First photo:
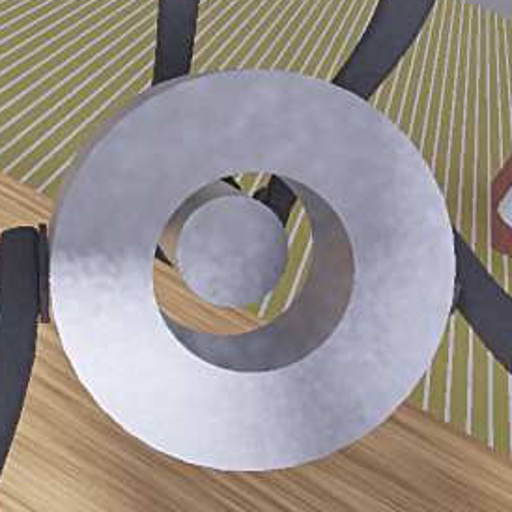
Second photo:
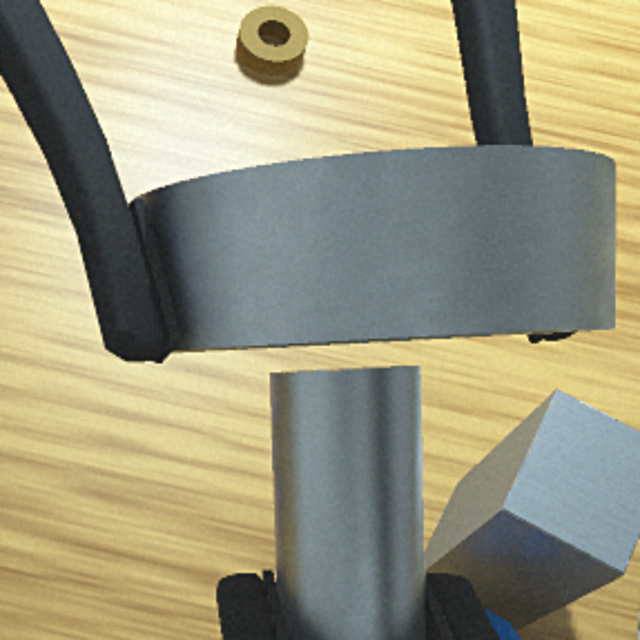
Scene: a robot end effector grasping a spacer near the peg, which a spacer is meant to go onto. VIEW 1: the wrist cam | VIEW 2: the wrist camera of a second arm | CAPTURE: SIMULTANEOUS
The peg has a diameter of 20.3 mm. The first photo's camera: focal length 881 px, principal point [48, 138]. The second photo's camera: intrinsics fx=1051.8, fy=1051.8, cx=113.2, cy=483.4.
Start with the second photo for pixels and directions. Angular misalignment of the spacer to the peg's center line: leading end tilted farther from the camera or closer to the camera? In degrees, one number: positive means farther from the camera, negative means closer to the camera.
0.3

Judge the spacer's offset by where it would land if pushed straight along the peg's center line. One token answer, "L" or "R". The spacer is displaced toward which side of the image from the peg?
R

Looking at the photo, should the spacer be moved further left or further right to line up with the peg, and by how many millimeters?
Further left, 3 mm

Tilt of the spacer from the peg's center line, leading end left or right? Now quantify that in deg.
right, 0.1 deg
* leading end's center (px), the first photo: [224, 248]
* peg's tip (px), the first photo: [232, 251]
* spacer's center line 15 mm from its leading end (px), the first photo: [245, 266]
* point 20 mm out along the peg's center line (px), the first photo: [261, 277]
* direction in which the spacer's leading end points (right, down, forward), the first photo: [-0.02, -0.07, 1.00]
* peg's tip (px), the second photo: [343, 369]
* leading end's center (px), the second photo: [362, 343]
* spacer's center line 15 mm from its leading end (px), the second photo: [359, 230]
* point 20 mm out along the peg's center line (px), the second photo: [339, 220]
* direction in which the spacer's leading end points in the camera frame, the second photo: [0.05, 0.99, 0.12]
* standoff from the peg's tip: 3 mm
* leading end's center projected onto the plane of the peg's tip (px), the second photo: [363, 368]
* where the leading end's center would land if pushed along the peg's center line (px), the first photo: [220, 244]

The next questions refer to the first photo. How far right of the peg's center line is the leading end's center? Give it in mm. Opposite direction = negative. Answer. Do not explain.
-2

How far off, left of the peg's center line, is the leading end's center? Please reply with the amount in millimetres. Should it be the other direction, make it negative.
2
